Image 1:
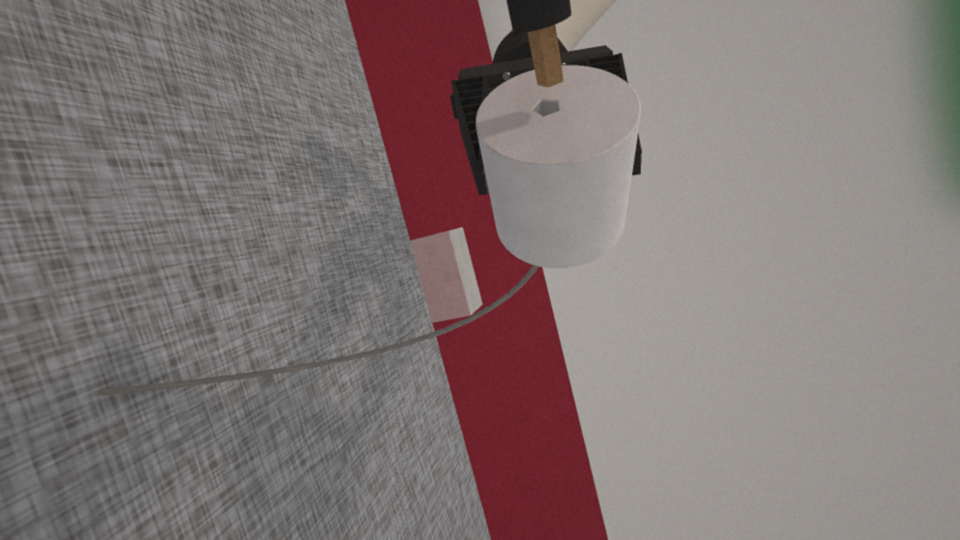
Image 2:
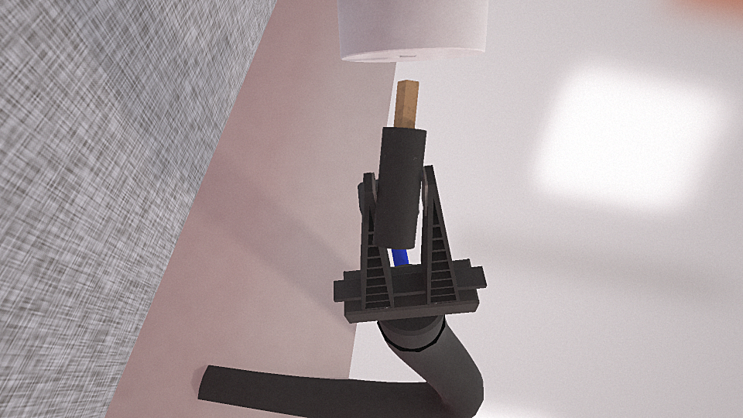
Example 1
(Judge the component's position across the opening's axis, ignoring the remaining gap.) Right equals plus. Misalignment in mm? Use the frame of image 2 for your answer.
2 mm
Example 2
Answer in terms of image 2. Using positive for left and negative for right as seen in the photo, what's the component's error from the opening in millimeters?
-2 mm
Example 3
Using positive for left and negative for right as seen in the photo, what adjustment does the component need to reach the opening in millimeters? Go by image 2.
+2 mm
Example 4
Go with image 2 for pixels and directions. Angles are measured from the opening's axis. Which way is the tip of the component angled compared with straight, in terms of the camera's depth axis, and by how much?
Away from the camera, 11°
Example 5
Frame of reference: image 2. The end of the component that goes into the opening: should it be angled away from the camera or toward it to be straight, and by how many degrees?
Toward the camera, 11°
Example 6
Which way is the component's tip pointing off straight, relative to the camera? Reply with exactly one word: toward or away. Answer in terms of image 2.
away
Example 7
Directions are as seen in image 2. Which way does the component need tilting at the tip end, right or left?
Left
